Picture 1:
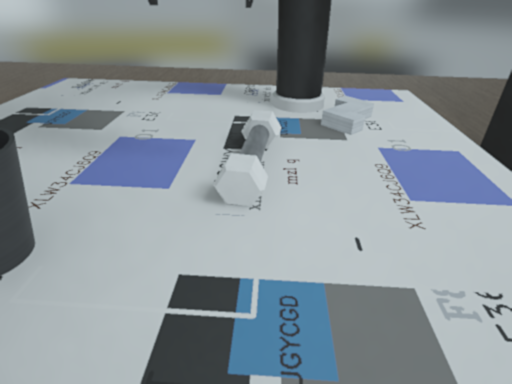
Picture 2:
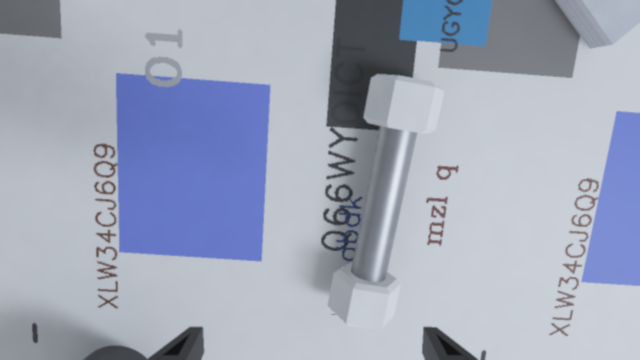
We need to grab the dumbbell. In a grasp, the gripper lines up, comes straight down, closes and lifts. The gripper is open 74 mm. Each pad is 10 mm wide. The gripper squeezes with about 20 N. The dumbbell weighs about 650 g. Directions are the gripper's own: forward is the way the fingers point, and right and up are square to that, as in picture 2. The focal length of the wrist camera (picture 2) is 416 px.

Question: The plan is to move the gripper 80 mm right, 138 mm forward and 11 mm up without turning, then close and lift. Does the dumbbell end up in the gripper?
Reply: No

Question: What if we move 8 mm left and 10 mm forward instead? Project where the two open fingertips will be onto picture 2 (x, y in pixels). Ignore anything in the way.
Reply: [189, 323] and [393, 323]
